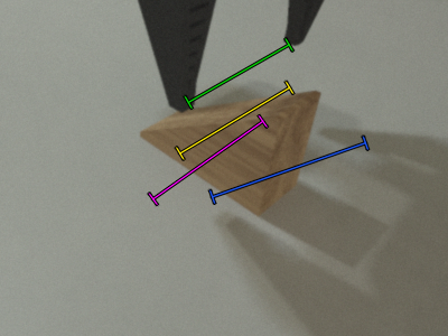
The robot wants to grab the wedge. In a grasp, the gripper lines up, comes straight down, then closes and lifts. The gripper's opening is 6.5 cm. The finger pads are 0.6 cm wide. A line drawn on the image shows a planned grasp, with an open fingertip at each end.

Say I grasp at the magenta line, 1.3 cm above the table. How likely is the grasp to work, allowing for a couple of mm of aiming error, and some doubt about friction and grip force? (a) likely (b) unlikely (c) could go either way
a
